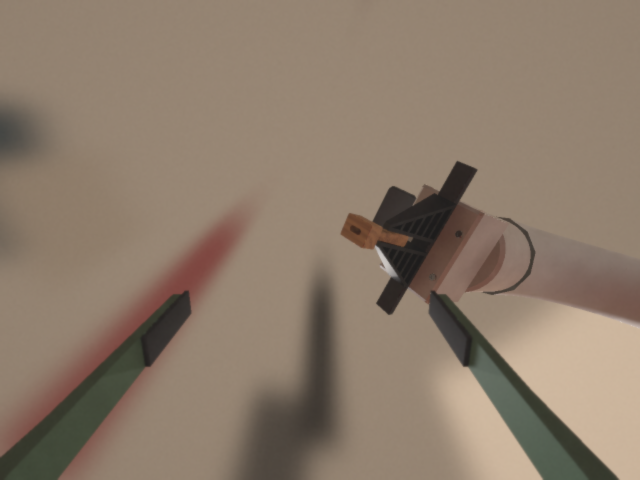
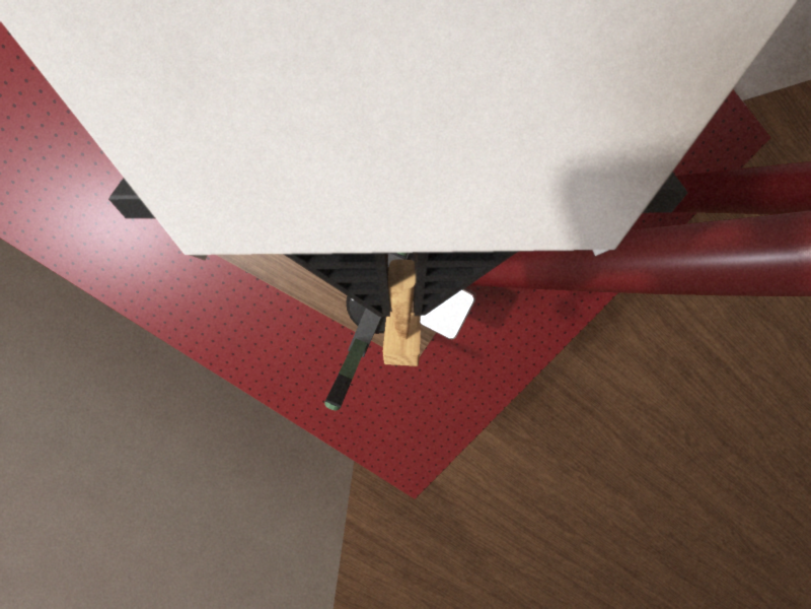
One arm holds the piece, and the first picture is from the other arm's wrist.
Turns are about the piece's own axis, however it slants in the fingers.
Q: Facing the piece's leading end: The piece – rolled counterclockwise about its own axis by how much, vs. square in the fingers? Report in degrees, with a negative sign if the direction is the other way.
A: 5
